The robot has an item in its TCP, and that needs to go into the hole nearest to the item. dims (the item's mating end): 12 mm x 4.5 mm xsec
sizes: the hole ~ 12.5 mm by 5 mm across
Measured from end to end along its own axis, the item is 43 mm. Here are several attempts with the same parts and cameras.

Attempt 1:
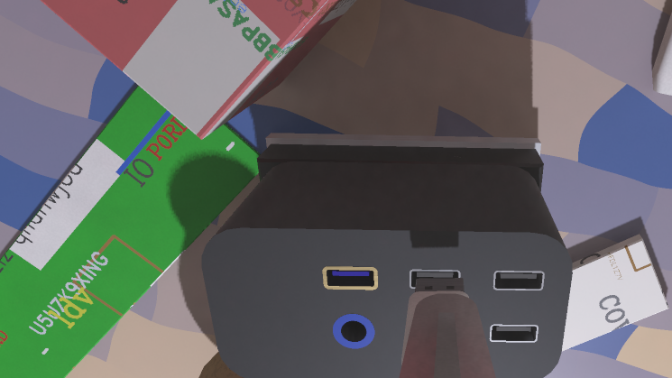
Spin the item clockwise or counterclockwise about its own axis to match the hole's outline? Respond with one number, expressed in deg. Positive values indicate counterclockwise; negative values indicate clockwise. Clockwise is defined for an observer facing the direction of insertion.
-2
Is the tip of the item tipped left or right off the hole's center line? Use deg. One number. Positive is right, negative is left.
0
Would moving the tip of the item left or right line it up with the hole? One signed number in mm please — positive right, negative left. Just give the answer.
-1.3
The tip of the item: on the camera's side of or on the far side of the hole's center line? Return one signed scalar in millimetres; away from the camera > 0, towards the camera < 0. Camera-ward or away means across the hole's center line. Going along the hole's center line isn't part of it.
-1.2
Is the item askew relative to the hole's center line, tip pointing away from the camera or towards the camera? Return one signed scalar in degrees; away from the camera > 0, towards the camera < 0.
4
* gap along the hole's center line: 5.5 mm

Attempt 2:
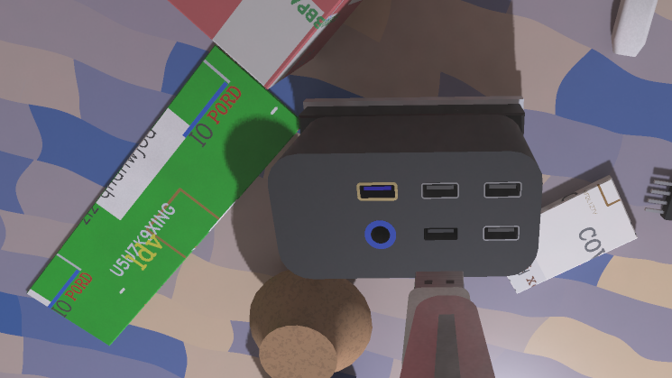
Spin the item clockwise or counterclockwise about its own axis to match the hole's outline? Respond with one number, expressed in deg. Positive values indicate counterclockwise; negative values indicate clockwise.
0
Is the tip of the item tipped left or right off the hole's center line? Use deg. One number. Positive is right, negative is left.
0
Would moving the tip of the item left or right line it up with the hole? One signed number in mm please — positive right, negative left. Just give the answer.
0.0
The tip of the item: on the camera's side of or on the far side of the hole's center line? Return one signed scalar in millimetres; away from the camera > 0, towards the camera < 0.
0.0
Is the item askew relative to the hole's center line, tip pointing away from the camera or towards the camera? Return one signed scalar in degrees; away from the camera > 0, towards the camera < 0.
0
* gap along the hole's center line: 63.9 mm

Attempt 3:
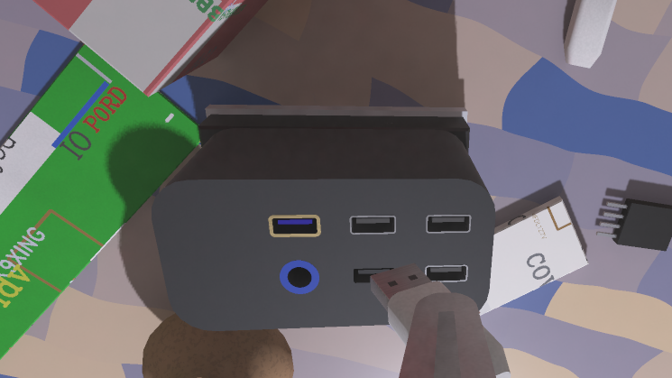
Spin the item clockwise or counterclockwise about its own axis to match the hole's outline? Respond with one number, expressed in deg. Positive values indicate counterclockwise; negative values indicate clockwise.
-3
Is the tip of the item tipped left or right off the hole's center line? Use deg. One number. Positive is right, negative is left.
-23
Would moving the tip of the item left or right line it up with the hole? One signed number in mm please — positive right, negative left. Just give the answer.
-4.6
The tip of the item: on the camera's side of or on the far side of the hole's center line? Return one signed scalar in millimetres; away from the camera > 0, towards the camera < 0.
0.2
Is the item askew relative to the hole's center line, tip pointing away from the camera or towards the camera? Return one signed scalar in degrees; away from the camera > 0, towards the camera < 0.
-6
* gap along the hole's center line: 31.1 mm

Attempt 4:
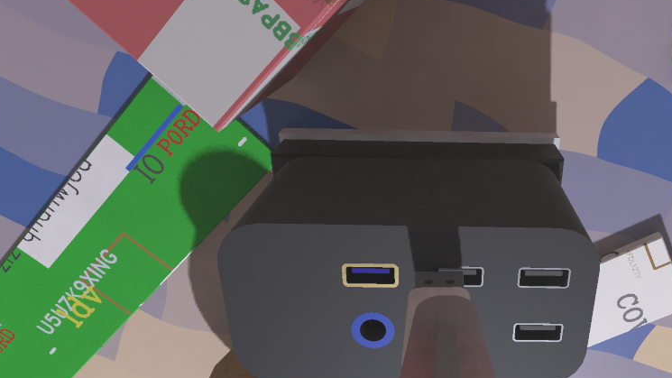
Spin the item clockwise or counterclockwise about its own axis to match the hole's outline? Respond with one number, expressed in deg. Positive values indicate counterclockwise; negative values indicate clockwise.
-2
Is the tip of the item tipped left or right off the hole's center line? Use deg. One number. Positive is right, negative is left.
0
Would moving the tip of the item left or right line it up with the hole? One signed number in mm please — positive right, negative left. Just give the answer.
4.6
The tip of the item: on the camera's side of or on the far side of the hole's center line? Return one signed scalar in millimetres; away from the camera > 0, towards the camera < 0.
-0.5
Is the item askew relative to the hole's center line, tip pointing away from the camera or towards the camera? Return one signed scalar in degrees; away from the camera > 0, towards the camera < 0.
0
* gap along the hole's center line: 1.7 mm
